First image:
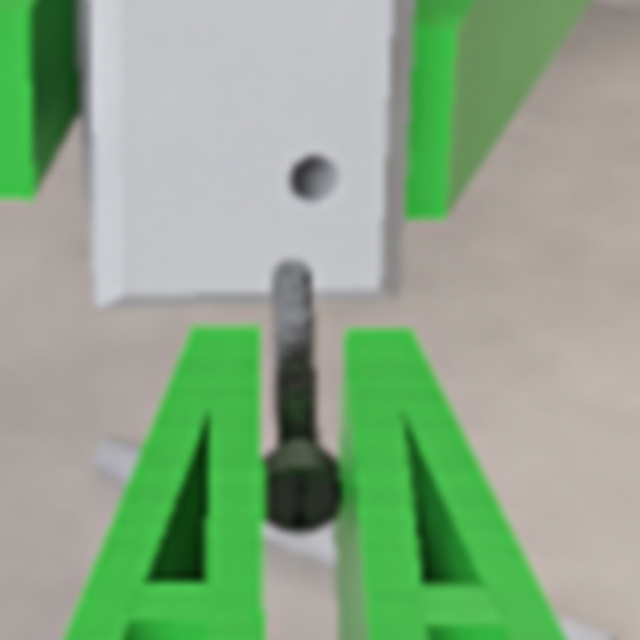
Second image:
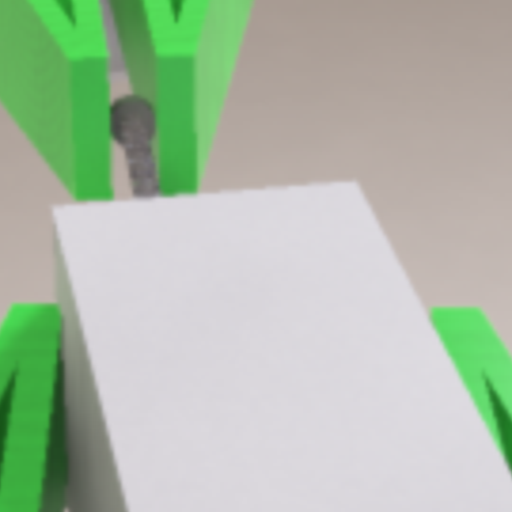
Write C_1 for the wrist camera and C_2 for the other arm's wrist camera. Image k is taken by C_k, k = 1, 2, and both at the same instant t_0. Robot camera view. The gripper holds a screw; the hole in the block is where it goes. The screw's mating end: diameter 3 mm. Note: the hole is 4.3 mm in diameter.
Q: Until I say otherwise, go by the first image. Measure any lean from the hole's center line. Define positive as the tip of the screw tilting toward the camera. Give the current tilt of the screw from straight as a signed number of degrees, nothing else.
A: 7
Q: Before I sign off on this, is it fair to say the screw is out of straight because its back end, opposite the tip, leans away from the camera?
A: Yes
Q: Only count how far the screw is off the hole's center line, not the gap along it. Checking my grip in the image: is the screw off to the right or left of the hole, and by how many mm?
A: Left, 3.9 mm
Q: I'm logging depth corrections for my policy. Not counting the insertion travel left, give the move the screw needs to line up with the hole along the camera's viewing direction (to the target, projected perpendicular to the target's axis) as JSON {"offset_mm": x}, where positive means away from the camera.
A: {"offset_mm": 4.3}
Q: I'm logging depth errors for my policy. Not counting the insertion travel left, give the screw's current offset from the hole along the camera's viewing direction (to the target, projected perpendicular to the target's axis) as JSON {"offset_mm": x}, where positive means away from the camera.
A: {"offset_mm": -4.3}
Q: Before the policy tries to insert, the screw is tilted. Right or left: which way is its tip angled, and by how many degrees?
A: Right, 8 degrees
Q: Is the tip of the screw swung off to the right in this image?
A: Yes.
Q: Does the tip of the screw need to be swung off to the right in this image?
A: No.
